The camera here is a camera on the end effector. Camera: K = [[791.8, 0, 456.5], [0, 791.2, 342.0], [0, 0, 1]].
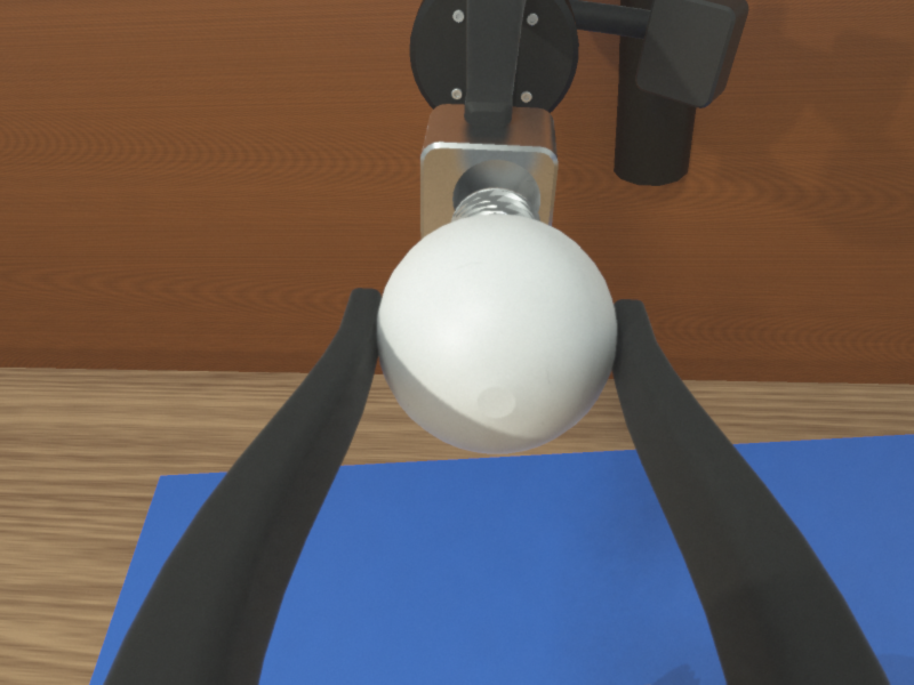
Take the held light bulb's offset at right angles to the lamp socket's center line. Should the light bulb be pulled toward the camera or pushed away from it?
pushed
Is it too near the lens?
Yes
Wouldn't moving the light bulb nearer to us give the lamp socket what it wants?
No
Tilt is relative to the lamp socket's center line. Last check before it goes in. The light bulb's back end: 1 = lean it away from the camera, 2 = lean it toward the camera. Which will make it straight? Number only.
1
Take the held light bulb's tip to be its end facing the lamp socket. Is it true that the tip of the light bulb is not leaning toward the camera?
Yes
